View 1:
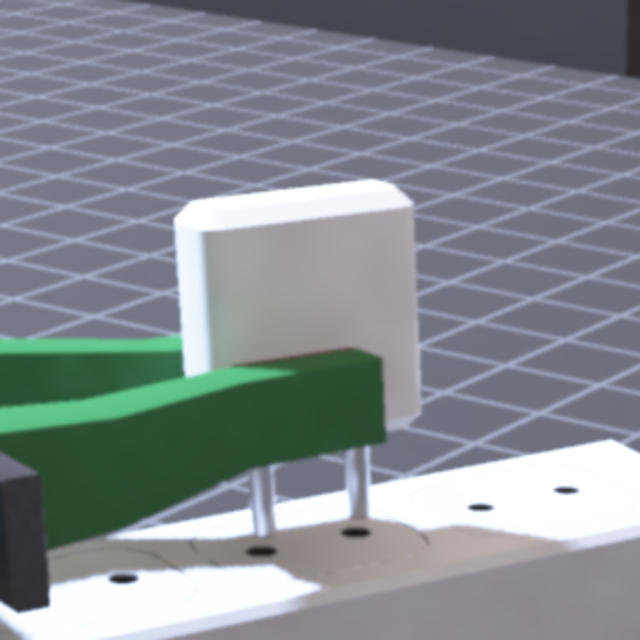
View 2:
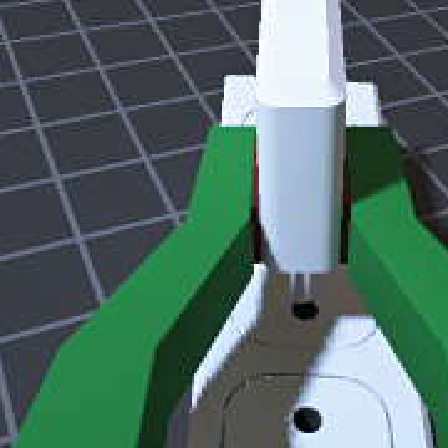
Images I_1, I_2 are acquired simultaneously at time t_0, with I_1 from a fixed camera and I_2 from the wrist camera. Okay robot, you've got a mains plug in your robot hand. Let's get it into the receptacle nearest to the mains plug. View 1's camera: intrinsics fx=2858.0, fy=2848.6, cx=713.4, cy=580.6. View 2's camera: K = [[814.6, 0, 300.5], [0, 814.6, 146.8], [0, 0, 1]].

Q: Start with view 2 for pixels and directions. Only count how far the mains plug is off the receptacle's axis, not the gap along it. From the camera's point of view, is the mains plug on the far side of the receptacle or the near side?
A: The far side
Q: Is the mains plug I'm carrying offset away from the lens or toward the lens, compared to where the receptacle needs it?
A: It's offset away from the lens.
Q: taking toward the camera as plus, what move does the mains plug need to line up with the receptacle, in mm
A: +1 mm
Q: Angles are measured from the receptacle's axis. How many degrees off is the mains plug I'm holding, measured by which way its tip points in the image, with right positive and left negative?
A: 5°
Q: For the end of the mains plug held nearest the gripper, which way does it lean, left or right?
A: left
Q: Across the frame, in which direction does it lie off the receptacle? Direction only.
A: left
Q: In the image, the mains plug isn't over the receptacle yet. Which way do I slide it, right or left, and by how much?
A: Right, 1 mm
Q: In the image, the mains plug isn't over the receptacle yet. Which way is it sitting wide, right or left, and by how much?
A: Left, 1 mm
